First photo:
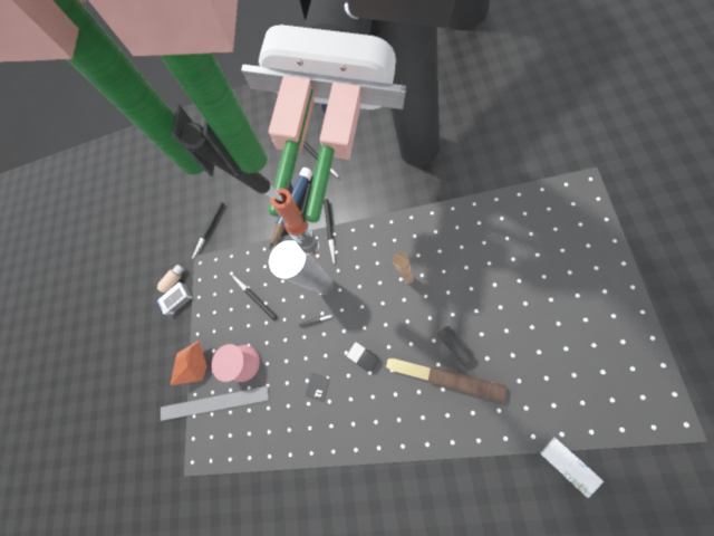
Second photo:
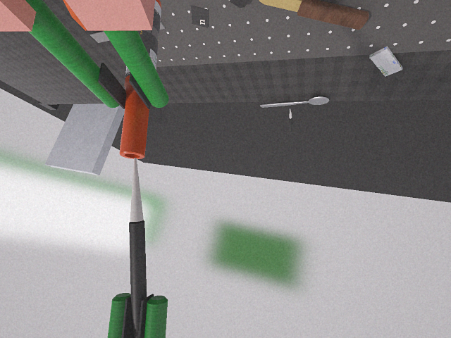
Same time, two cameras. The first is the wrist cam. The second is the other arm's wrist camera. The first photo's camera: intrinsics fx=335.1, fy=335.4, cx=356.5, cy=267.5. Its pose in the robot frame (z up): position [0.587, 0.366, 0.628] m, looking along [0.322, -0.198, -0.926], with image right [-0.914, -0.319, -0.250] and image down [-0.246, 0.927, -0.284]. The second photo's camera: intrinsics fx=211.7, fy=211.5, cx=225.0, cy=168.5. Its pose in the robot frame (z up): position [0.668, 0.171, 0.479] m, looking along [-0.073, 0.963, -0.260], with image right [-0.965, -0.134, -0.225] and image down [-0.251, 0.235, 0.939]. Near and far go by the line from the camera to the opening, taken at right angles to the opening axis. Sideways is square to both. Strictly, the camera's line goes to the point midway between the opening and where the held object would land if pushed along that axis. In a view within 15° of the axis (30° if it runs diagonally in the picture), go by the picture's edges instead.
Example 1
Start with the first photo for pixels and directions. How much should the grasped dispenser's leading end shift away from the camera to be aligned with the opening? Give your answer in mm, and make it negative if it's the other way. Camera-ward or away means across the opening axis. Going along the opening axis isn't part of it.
+1.8
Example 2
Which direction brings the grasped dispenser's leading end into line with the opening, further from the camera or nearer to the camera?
Further
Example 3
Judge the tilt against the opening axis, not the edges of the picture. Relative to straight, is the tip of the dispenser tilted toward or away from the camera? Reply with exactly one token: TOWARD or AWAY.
AWAY
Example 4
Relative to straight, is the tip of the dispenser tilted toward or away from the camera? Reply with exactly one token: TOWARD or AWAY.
AWAY
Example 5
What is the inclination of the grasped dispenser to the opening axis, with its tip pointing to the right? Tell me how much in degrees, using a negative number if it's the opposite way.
+7
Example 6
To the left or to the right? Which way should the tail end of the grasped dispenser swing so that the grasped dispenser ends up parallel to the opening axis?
Right
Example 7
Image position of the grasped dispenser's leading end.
(281, 199)
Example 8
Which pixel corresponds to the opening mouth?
(280, 198)
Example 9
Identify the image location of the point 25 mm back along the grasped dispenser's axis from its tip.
(269, 191)
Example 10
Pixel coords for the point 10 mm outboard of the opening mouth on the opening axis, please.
(276, 191)
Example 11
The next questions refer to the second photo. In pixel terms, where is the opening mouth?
(132, 156)
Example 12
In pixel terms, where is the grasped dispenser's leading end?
(135, 158)
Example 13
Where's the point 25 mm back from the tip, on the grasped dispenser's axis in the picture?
(136, 200)
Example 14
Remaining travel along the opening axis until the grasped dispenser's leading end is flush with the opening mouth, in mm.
1.0 mm
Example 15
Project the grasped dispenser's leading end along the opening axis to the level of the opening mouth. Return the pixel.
(135, 156)
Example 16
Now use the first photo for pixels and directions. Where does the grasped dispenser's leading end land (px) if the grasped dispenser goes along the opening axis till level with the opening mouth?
(282, 200)
